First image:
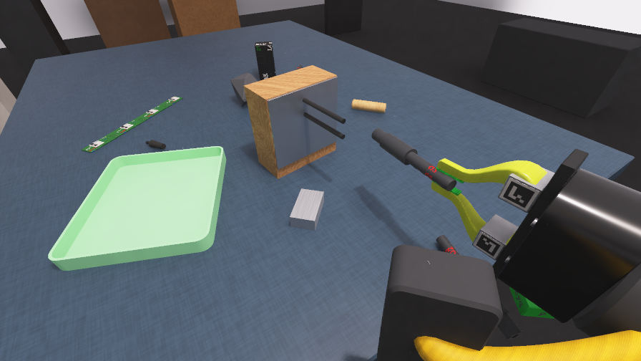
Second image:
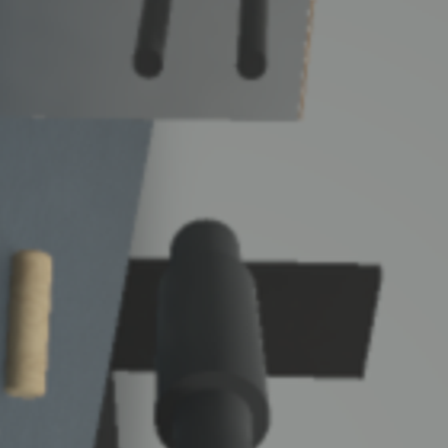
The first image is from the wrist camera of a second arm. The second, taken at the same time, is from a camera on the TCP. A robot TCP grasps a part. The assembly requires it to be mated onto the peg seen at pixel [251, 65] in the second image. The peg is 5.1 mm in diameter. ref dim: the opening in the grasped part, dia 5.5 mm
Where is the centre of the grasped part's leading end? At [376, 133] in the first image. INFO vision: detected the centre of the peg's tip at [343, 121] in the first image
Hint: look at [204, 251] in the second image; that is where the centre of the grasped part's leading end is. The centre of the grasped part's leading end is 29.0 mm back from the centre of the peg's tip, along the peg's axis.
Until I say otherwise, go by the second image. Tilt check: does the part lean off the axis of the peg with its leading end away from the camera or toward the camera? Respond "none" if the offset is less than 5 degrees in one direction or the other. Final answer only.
Away
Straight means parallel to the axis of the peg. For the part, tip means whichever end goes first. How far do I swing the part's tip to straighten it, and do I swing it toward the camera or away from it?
13°, toward the camera
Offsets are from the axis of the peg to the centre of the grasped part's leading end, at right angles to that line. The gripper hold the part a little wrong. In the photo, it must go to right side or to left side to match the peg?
Right side
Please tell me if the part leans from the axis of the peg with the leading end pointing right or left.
Left
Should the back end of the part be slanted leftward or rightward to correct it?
It should be slanted leftward.
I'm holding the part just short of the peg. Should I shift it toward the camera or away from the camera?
I should shift it toward the camera.
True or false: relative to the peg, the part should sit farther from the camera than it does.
False
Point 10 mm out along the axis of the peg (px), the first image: [351, 125]
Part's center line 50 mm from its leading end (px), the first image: [413, 159]
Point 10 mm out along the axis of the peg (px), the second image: [250, 99]
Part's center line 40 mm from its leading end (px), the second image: [210, 394]
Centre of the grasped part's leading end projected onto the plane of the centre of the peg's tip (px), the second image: [212, 144]
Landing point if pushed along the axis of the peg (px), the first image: [354, 122]
